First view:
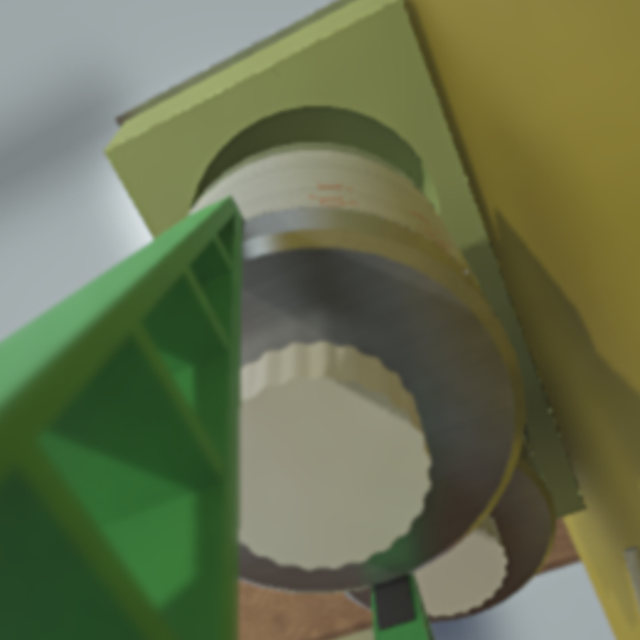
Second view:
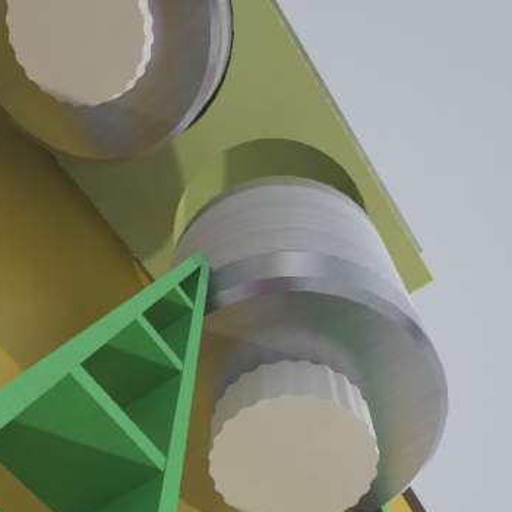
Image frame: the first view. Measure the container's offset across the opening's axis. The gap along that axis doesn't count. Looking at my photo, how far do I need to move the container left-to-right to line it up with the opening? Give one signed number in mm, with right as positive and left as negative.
+1.6 mm
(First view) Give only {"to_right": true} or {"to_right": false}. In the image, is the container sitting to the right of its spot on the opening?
{"to_right": false}
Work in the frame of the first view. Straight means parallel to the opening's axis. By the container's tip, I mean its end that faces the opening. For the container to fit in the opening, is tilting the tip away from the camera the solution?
No
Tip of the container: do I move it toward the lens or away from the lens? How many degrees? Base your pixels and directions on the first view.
Toward the lens, 3°
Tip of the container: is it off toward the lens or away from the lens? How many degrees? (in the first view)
Away from the lens, 3°
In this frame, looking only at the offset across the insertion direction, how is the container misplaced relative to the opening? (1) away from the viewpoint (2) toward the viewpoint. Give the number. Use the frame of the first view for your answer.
2
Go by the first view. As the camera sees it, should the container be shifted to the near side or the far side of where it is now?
the far side
